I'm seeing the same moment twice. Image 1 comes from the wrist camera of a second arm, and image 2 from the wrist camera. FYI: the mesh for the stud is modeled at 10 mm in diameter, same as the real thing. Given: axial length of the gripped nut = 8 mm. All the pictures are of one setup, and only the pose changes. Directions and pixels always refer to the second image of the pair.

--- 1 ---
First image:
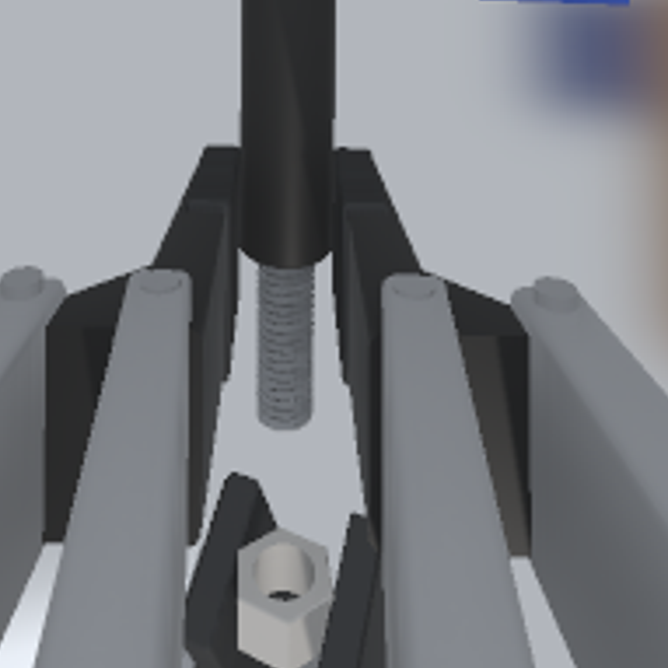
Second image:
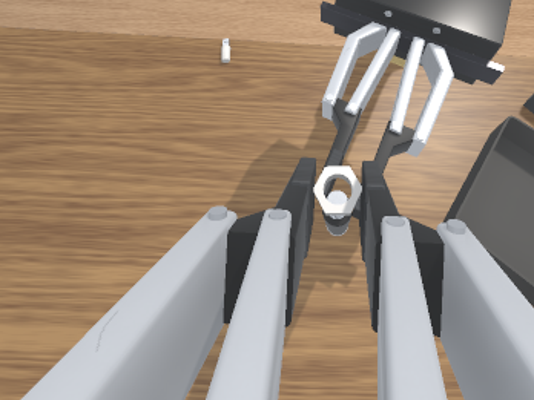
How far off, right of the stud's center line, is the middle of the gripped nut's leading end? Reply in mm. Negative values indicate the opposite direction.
0.2
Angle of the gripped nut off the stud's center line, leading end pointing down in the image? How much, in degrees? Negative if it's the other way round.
0
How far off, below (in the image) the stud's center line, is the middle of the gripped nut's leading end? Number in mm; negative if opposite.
0.1
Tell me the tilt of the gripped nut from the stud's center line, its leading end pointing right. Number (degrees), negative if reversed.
0
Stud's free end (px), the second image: (337, 201)
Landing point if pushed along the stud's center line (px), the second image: (337, 202)

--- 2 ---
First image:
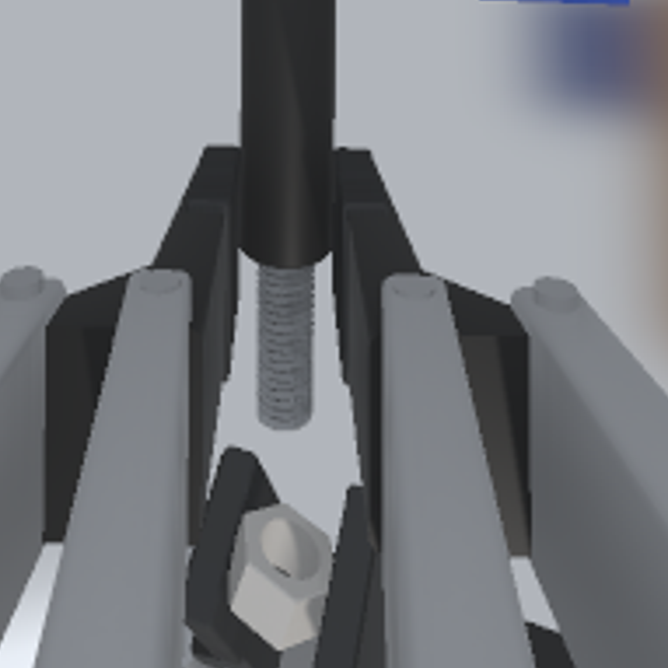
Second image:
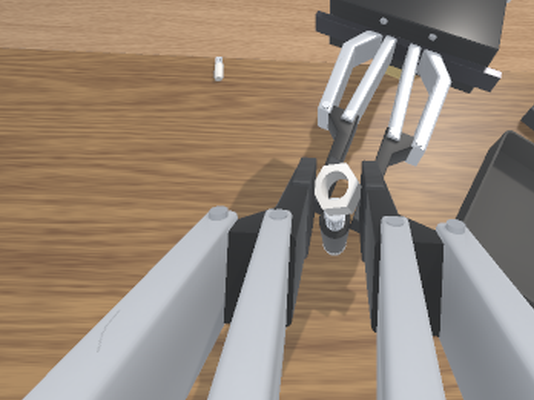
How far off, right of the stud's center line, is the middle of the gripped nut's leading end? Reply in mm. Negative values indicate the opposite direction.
2.2
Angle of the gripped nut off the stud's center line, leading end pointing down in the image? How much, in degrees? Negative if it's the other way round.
7
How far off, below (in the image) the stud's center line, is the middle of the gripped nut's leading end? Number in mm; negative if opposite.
-1.9
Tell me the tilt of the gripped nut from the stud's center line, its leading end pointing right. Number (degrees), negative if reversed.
17
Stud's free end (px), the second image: (335, 209)
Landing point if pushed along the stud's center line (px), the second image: (340, 204)

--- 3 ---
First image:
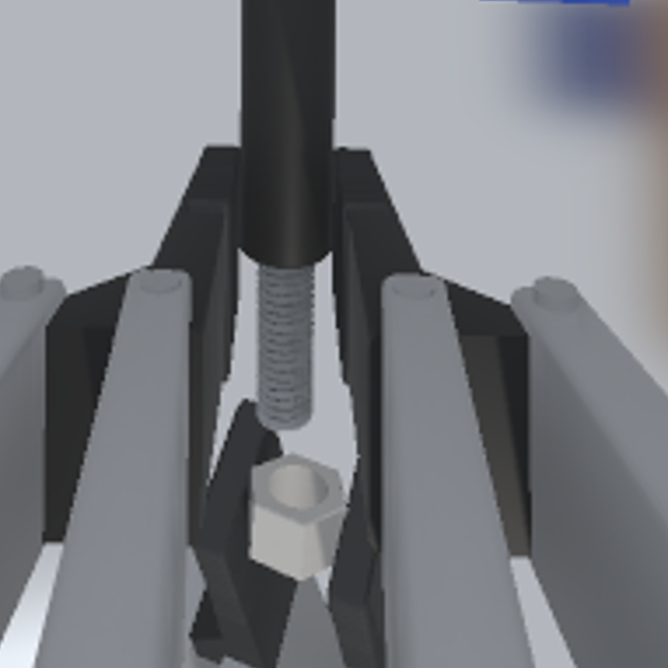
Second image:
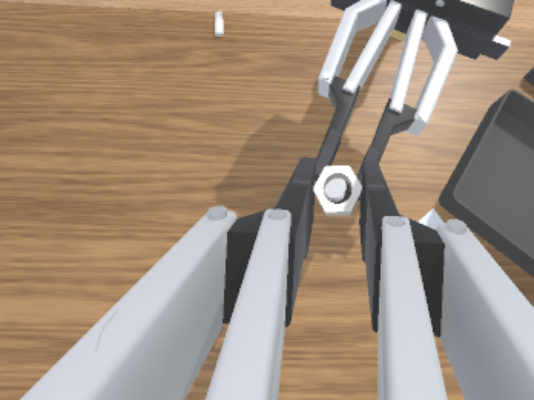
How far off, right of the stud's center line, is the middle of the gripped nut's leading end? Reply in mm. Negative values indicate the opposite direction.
1.3
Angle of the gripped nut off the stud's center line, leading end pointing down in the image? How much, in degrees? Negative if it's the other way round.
7
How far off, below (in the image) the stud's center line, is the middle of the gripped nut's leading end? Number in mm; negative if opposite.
3.4
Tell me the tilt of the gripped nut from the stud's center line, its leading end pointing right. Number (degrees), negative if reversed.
1
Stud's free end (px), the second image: (334, 186)
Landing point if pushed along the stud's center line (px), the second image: (337, 195)

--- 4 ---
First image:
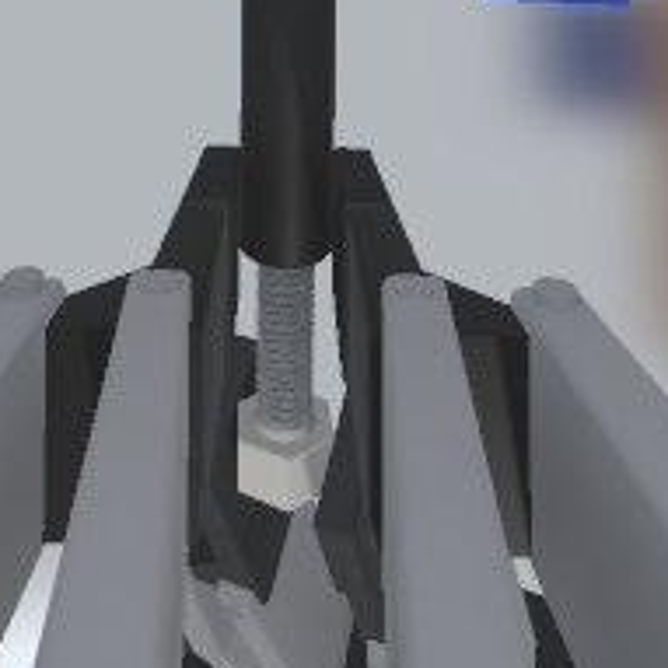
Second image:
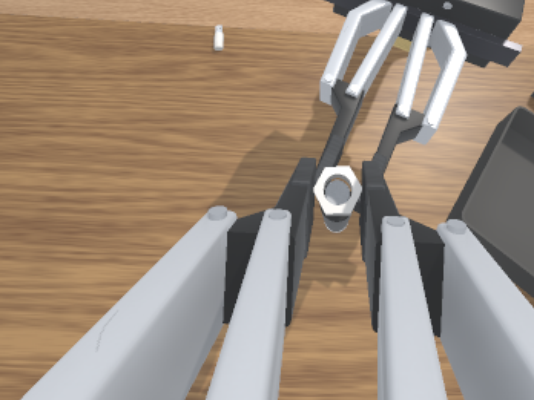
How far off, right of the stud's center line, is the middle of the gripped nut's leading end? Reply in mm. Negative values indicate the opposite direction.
0.1
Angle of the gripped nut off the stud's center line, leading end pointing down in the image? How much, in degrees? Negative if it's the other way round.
0
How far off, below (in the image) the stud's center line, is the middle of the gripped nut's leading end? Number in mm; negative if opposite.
-0.1
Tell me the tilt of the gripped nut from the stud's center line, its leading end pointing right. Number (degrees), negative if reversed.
0
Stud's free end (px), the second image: (337, 193)
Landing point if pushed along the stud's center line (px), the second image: (337, 192)

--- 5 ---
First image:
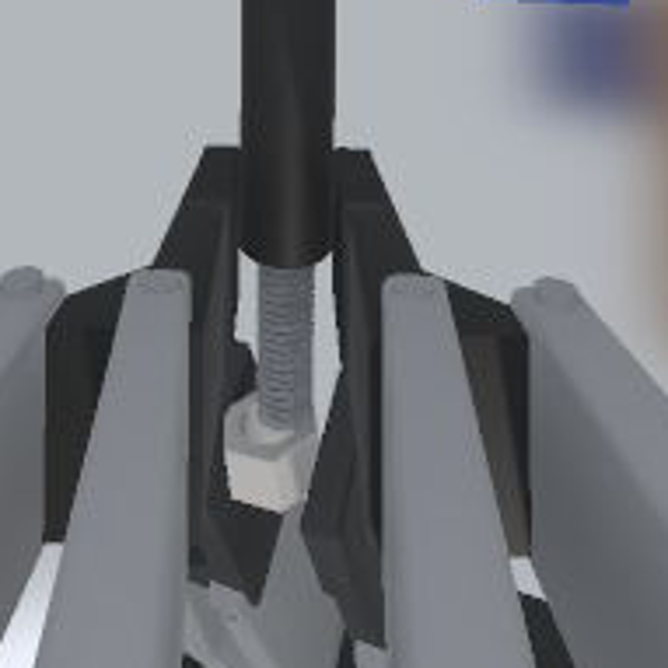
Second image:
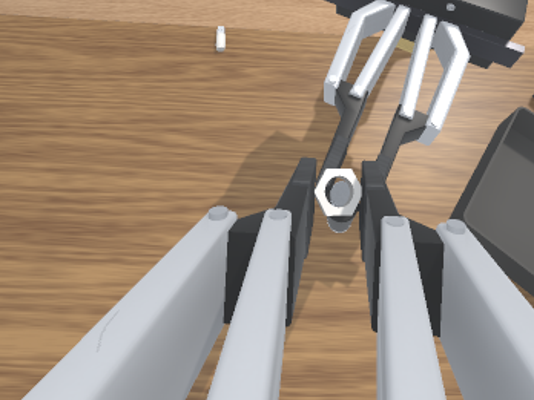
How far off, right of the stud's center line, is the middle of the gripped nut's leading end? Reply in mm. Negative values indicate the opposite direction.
-2.6
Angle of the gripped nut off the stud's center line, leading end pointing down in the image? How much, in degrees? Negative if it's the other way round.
-5
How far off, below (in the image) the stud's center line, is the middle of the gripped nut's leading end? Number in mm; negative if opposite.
-0.4
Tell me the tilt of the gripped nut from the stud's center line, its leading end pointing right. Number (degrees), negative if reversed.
-7
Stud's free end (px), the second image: (342, 194)
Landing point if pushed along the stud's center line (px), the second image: (336, 193)

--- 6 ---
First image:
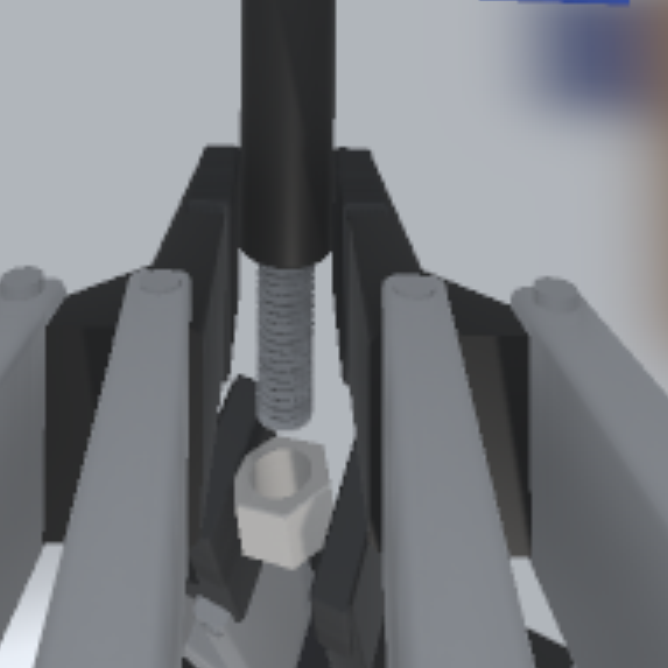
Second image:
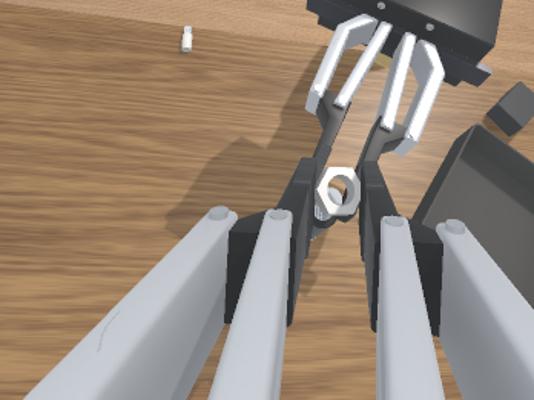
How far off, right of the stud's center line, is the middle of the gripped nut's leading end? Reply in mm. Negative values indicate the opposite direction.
0.1
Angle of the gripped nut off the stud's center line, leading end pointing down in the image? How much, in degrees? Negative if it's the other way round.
-3
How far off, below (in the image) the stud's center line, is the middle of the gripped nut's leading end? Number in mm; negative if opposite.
-1.4
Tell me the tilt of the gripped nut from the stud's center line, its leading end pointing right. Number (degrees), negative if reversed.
-9
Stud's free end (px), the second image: (330, 200)
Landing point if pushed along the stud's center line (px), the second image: (331, 196)
